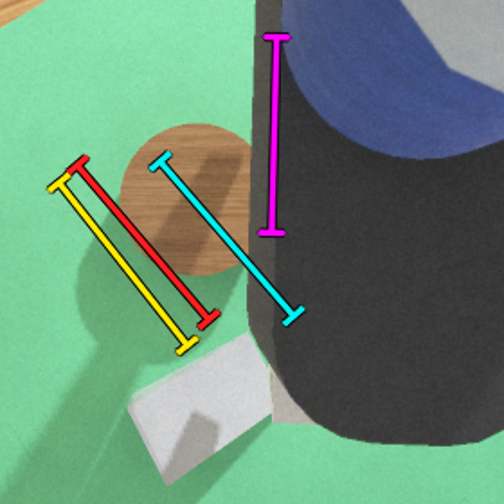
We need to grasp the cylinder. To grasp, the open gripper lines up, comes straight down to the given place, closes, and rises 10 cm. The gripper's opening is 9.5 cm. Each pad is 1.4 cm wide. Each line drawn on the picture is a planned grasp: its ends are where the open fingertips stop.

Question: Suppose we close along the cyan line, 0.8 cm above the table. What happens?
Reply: A finger hits the cylinder on the way in.
